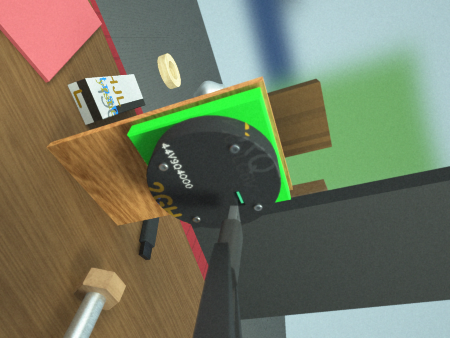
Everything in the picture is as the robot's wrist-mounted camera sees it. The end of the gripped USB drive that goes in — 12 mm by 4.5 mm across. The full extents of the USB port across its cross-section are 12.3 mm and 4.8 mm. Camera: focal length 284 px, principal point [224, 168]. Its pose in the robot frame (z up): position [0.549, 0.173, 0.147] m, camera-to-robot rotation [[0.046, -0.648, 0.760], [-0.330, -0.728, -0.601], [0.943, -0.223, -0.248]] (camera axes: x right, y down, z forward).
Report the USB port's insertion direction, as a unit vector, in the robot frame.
[1.00, 0.00, 0.00]

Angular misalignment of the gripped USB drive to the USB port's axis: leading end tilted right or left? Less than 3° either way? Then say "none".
Right
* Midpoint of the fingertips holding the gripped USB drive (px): [226, 258]

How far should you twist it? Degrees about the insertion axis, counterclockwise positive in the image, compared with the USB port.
+11

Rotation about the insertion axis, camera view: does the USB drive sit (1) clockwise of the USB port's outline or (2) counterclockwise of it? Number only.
1
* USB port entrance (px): [238, 198]
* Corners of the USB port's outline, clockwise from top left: [231, 192], [239, 190], [245, 205], [237, 206]

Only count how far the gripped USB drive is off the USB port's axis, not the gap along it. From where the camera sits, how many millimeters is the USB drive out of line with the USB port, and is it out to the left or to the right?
1.7 mm, to the left

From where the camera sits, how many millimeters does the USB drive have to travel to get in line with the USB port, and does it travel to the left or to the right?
1.7 mm, to the right
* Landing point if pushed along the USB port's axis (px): [235, 200]
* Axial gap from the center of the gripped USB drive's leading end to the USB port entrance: 10.1 mm
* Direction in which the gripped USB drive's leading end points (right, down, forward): [0.14, -0.56, 0.81]

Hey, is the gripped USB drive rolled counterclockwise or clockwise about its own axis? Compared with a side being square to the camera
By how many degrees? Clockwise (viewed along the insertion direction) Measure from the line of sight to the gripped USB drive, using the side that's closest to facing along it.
13° counterclockwise
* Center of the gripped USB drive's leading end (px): [235, 213]

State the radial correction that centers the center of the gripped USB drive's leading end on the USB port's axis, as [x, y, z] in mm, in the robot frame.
[0.0, 0.6, 2.0]

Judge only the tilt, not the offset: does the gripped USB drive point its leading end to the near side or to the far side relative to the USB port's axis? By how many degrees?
6° to the far side

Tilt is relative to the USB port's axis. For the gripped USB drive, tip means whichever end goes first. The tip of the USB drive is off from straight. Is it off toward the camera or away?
away

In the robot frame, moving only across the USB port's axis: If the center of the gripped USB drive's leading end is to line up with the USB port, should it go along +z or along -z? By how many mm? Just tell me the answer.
2.0 mm +z

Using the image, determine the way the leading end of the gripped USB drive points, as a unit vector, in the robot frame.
[0.99, -0.13, 0.06]
